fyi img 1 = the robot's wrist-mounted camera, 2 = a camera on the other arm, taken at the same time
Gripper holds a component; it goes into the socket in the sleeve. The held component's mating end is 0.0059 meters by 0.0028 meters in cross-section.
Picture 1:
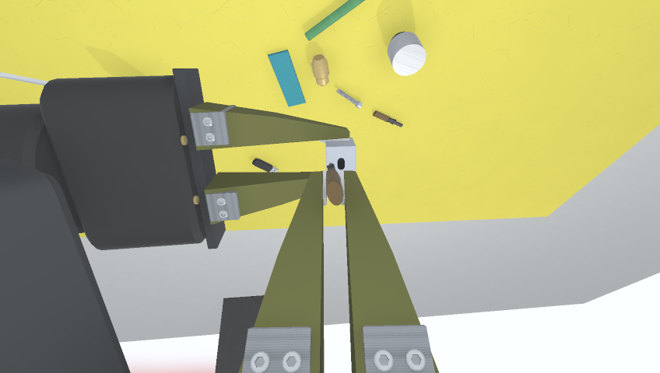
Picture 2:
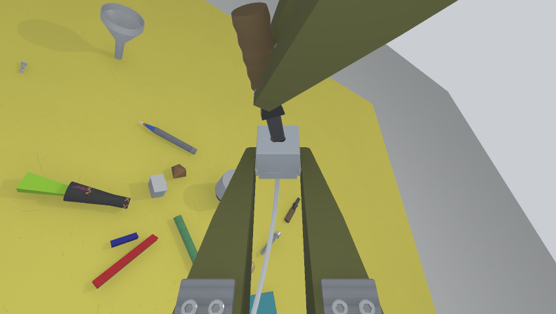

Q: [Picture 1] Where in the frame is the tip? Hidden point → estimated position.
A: [331, 168]
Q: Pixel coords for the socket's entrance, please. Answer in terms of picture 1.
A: [341, 163]
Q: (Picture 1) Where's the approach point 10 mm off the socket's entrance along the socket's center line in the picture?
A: [342, 169]
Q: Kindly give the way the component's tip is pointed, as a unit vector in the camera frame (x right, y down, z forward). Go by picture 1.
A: [-0.01, -0.23, 0.97]
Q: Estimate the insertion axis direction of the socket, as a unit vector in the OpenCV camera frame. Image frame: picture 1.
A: [-0.02, -0.36, 0.93]
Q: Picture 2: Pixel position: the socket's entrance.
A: [278, 138]
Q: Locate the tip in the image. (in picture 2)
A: [278, 139]
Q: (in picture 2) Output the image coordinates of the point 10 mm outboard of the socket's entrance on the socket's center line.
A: [278, 124]
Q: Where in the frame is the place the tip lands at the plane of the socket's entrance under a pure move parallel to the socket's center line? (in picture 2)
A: [278, 147]
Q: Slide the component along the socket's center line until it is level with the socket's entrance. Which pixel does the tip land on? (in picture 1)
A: [331, 164]
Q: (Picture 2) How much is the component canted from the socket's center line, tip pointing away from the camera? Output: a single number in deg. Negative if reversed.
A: 0
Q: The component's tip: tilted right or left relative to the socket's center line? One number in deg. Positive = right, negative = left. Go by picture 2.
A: +8
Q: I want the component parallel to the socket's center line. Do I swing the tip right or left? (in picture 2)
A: Left
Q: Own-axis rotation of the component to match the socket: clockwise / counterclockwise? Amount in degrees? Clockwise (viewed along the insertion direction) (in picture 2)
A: Clockwise, 13 deg
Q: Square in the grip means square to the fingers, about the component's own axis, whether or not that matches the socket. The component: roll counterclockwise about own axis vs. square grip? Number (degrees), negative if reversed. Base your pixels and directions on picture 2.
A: +13
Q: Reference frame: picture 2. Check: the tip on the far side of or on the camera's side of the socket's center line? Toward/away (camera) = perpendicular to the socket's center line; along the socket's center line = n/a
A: Camera's side
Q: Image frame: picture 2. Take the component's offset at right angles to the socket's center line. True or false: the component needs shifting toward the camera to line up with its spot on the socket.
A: False
